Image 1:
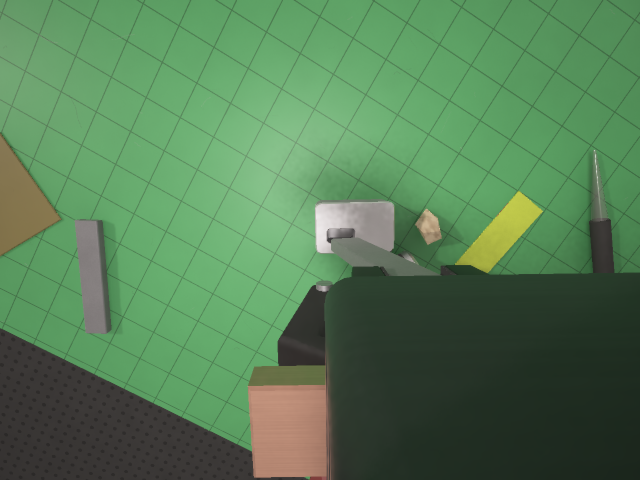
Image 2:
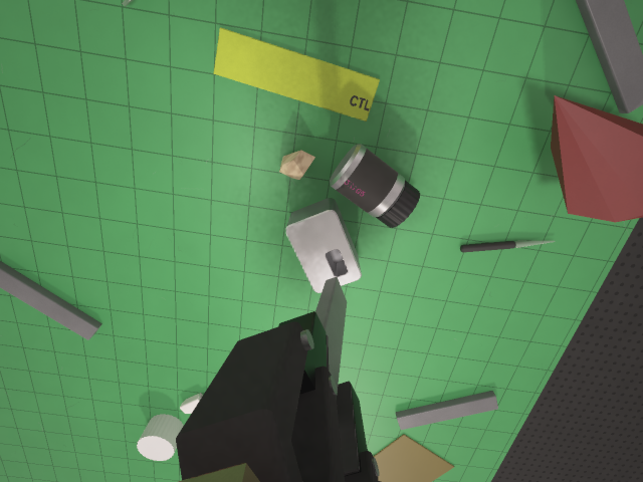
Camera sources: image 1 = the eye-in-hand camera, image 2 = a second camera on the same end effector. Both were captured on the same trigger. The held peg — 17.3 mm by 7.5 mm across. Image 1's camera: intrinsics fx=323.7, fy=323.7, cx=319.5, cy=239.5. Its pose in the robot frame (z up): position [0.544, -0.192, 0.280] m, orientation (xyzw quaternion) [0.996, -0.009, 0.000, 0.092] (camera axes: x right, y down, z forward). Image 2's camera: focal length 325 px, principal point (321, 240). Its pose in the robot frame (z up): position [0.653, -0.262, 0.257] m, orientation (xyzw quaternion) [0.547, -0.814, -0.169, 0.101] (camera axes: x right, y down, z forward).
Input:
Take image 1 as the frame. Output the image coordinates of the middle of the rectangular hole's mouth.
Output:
(341, 235)
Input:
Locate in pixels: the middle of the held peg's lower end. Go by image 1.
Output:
(345, 244)
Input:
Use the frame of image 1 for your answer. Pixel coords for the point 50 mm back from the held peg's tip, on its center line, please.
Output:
(378, 263)
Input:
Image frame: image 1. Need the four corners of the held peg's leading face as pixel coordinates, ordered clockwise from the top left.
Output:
(331, 239), (358, 238), (358, 248), (331, 250)
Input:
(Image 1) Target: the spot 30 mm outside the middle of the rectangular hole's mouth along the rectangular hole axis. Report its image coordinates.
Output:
(344, 244)
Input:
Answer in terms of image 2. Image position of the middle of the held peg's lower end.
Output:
(336, 291)
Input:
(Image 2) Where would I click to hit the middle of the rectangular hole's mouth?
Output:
(336, 263)
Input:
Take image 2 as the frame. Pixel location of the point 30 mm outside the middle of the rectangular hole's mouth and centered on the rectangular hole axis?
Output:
(337, 286)
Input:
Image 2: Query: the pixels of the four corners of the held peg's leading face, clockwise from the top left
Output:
(325, 280), (336, 277), (346, 302), (336, 306)
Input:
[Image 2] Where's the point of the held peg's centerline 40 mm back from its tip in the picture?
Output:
(329, 322)
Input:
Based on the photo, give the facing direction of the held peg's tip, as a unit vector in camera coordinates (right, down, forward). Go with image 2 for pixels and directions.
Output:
[0.12, -0.20, 0.97]
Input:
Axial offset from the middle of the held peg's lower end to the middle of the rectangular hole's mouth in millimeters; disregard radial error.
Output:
35.2 mm
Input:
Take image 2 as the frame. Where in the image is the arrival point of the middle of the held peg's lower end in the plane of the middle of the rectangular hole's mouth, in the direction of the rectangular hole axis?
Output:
(335, 264)
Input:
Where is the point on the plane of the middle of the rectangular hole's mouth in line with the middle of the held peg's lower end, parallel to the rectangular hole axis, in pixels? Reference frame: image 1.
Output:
(341, 234)
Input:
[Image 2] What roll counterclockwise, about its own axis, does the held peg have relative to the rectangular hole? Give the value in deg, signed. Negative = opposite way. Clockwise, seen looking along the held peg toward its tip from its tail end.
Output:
0
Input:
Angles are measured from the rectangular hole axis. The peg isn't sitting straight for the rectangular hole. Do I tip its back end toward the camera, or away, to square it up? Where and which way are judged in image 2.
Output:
Away
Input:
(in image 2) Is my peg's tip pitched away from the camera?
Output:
Yes.
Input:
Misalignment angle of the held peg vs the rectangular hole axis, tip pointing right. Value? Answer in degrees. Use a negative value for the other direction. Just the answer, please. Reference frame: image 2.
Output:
5
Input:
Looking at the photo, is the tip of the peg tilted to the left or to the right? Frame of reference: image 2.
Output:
To the right.
